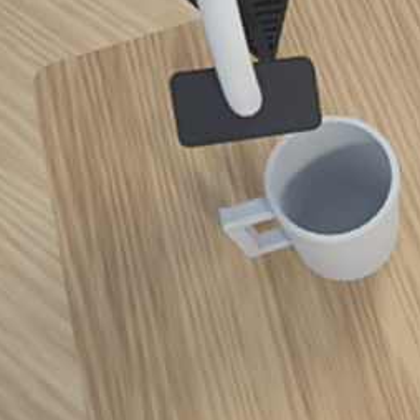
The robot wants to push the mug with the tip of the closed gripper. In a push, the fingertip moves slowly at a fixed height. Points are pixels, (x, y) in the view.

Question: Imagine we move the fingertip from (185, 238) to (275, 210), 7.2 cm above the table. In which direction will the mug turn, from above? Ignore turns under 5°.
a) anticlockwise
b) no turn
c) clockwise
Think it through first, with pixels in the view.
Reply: In the view, it goes mostly right.
The center of mass is at (330, 211). Projected to the push's height, it's at (325, 196).
The push's line passes through the center of mass.
Pushing right, through the center of mass, slides it with almost no turn.
Answer: b
